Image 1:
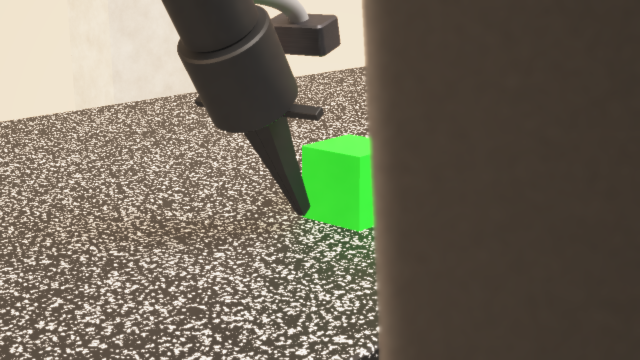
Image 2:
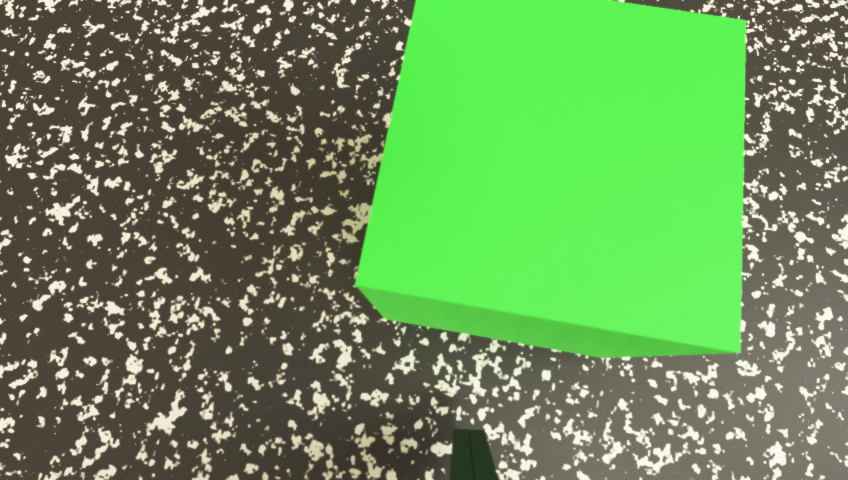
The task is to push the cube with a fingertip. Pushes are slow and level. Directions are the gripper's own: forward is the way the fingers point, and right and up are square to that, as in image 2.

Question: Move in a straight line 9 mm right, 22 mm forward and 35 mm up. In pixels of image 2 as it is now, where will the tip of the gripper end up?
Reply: (508, 259)

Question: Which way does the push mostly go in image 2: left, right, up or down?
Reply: up

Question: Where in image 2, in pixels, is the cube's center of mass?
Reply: (528, 200)

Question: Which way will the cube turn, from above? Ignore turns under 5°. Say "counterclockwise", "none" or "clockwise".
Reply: none
